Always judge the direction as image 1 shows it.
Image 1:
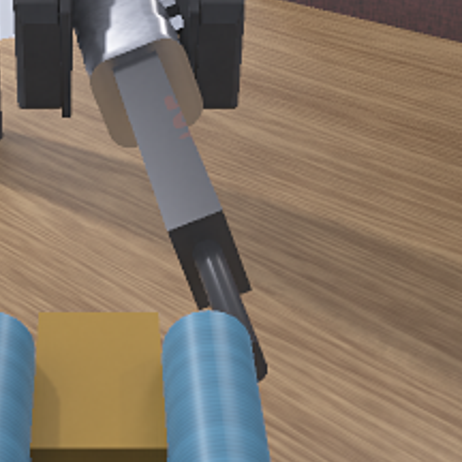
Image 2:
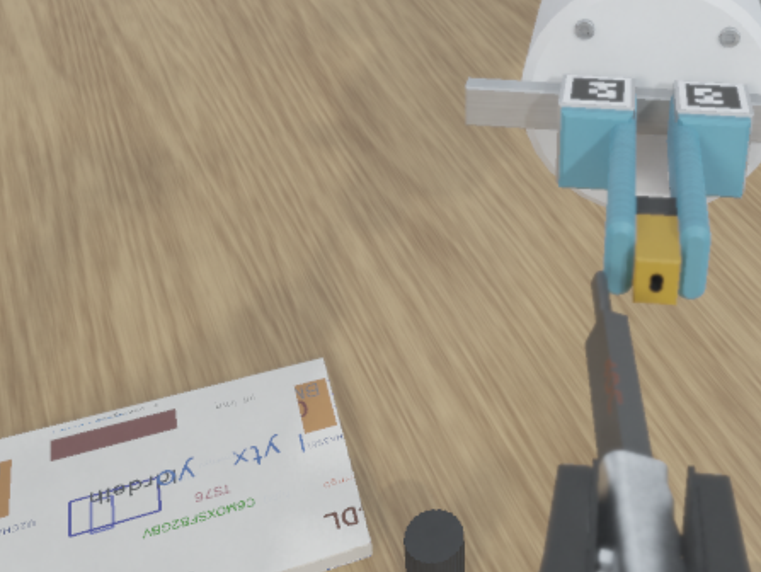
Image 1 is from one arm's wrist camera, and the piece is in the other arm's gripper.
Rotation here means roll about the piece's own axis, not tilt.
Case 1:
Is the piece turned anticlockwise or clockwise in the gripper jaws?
Anticlockwise
